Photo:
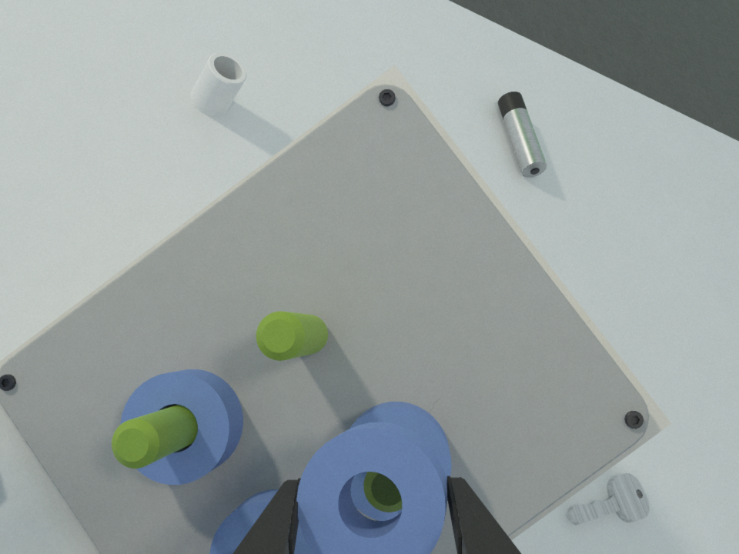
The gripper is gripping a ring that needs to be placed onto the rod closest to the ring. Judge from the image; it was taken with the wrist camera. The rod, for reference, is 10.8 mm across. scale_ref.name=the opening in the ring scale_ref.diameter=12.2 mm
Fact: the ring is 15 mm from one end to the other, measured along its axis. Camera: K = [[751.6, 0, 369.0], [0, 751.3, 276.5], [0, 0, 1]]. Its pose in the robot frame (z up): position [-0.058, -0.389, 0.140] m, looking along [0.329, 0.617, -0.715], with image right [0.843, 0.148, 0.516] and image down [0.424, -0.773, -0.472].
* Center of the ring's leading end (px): (379, 490)

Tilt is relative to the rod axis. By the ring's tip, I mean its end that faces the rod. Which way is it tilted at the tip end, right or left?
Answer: right
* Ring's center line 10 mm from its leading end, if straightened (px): (376, 502)

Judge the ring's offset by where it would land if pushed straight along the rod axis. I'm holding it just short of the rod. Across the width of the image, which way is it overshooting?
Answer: To the left.

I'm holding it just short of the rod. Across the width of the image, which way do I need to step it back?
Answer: To the right.
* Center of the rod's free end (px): (388, 488)
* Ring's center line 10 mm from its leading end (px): (373, 499)

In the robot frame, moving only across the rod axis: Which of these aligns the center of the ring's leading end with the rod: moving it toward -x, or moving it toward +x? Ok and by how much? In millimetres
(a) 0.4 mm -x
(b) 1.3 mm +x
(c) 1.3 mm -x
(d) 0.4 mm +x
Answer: b

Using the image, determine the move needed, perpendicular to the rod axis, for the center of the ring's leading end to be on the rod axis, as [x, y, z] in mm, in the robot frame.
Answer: [1.3, 0.2, 1.0]

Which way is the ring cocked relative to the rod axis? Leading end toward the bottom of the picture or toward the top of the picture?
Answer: Down
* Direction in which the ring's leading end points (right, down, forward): [0.13, 0.11, 0.99]

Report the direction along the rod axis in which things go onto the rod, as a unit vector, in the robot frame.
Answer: [0.42, 0.57, -0.70]
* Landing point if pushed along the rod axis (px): (380, 488)
